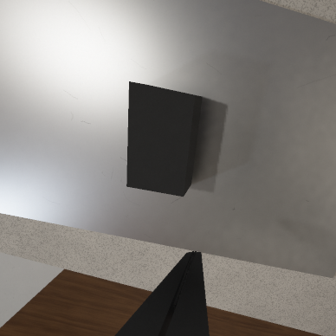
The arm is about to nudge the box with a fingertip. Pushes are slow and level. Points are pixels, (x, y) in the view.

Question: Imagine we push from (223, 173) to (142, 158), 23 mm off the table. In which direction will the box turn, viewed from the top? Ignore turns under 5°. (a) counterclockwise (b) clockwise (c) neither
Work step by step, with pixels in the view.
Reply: In the view, it goes mostly left.
The center of mass is at (165, 141). Projected to the push's height, it's at (161, 142).
The push's line passes below the center of mass.
Pushing left, below the center of mass, turns it clockwise.
Answer: b
